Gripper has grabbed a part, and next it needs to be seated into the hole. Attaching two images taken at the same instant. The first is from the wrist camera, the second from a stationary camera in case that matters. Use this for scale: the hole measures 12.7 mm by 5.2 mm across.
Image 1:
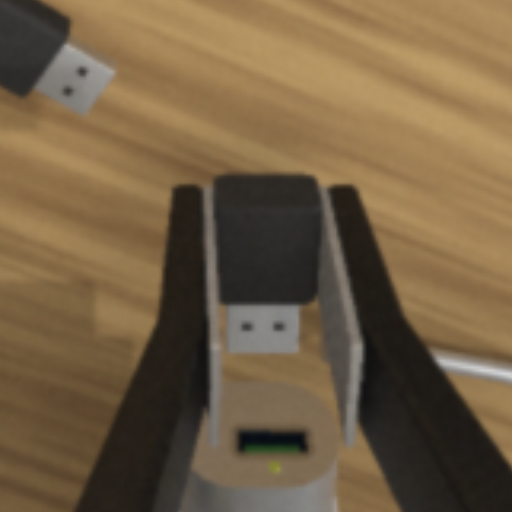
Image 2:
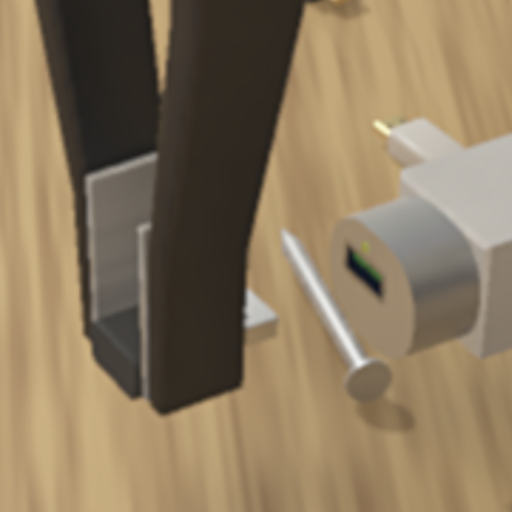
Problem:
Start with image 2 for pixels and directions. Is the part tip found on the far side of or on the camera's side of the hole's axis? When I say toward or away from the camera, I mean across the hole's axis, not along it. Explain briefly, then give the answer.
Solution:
Image 2: tip at (261, 310), hole at (364, 271)
Image 1: tip at (260, 343), hole at (272, 442)
Let g be the gap along the axis, d the offset away from image 2's camera, and s the offset downward in image 2
s ≈ 0.7 mm
In image 2 it looks 19.9 mm out along the axis: 0.88 g + 0.47 d = 19.9
In image 1 it looks -2.7 mm across the axis (right is positive): 0.7 d - 0.72 s = -2.7
Solving: g = 24.3 mm, d = -3.1 mm
=> camera's side
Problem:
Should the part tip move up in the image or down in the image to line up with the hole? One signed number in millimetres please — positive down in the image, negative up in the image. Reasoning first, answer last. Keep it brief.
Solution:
Tip at (261, 310), hole at (364, 271)
Gap along the axis ≈ 24.3 mm
Pushed straight in, it lands at (373, 273)
Its miss has a component of 3.9 px down in the image
Scale that way ≈ 5.38 px/mm
Offset = 3.9 / 5.38 = 0.7 mm
=> -0.7
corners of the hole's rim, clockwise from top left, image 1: (235, 430), (305, 430), (309, 454), (237, 453)
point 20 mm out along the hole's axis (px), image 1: (276, 356)
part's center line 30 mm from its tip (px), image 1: (266, 198)
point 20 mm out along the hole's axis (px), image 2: (273, 302)
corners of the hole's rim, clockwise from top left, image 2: (347, 243), (383, 276), (382, 300), (345, 267)
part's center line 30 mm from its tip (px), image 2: (119, 358)
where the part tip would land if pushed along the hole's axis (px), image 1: (256, 448)
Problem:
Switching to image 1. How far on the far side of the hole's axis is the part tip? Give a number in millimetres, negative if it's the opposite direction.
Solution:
-1.7
